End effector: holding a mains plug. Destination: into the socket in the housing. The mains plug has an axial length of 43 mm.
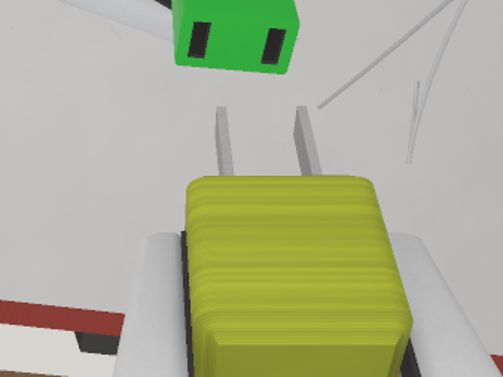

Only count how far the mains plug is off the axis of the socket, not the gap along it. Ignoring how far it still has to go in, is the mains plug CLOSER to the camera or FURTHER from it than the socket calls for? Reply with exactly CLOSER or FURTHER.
FURTHER
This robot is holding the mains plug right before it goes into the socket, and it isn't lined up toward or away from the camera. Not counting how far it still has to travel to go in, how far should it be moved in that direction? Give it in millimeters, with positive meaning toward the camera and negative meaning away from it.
+5.8 mm
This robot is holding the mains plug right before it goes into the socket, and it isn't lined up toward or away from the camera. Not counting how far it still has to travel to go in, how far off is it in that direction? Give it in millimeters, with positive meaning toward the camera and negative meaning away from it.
-5.8 mm
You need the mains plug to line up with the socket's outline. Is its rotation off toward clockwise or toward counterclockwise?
It's off toward counterclockwise.
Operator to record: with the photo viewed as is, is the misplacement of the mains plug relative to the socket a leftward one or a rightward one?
Rightward
